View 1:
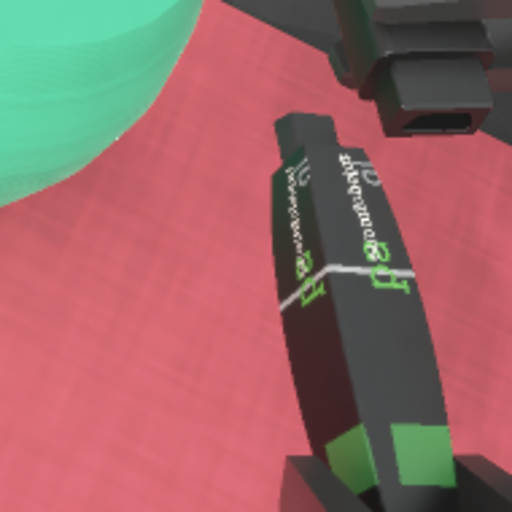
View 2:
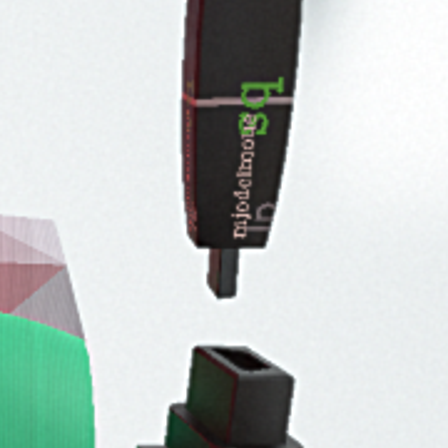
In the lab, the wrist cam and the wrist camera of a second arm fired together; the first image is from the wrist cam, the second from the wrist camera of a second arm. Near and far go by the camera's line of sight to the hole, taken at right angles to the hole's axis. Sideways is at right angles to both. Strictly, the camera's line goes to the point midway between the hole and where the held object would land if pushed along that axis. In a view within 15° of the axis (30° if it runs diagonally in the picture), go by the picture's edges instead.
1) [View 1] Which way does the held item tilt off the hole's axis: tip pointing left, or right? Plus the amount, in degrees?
1 degree right
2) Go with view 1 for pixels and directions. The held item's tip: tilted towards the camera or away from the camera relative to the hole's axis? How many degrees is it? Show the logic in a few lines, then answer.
If it were straight, the held item would be seen about 55° from end-on
It's seen about 59° from end-on
Its rear end leans 59 - 55 = 4° away from the camera, so its tip points towards the camera
So: 4 degrees towards
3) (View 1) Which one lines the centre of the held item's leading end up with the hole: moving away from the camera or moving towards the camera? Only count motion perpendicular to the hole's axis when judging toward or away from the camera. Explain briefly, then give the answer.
View 1: tip at [306, 119], hole at [439, 122]
View 2: tip at [222, 291], hole at [242, 359]
Let g be the gap along the axis, d the offset away from view 1's camera, and s the offset to the right in view 1
s ≈ -12.4 mm
In view 1 it looks -4.6 mm out along the axis: 0.83 g + 0.55 d + 0.03 s = -4.6
In view 2 it looks 6.8 mm out along the axis: 0.97 g - 0.21 d - 0.16 s = 6.8
Solving: g = 2.5 mm, d = -11.4 mm
So: Away
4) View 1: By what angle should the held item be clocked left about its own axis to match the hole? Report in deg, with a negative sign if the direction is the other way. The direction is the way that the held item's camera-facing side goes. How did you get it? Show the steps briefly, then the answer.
Across its tip, its midline runs from [278, 116] to [334, 121]
Matched to the hole, that would run from [275, 120] to [337, 117]
So it's rolled about 13° right
So: 13
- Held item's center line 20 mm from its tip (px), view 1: [344, 288]
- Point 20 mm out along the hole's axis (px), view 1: [487, 279]
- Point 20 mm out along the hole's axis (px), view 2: [271, 142]
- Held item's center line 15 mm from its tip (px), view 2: [231, 150]
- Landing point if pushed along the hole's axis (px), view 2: [219, 315]
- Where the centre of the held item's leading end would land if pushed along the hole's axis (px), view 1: [301, 99]
